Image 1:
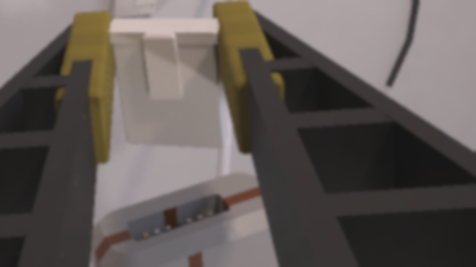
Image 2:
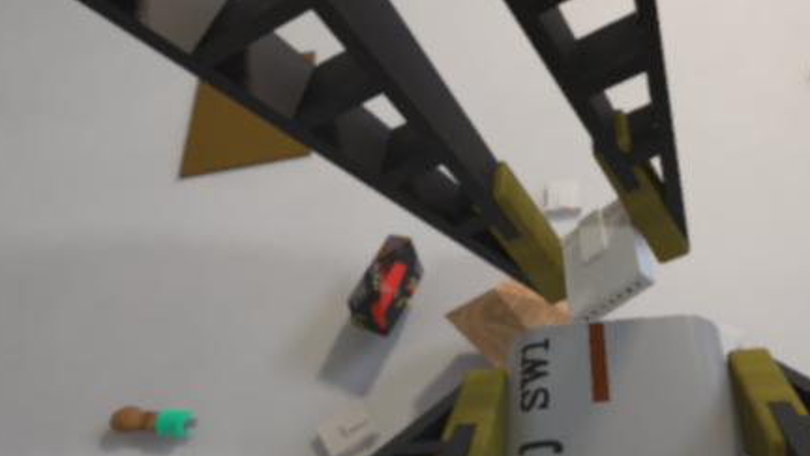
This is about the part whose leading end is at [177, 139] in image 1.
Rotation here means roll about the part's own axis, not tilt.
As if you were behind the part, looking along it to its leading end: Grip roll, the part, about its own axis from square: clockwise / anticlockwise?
Clockwise
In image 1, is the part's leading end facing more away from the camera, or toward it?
Away
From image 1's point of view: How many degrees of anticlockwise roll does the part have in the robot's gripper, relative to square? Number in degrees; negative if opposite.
-15
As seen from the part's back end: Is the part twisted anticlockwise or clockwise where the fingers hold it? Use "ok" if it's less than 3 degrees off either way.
Clockwise
